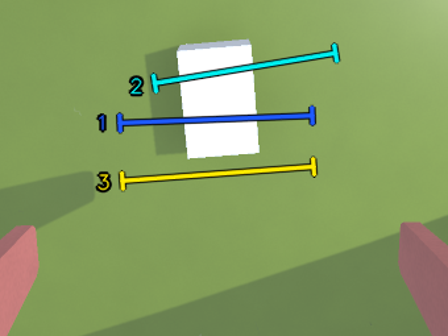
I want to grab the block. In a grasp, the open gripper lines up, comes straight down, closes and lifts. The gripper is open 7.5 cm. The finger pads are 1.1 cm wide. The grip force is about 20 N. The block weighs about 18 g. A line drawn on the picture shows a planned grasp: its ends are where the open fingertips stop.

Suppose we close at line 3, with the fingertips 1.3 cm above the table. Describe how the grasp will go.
The fingers miss it, and close on air.
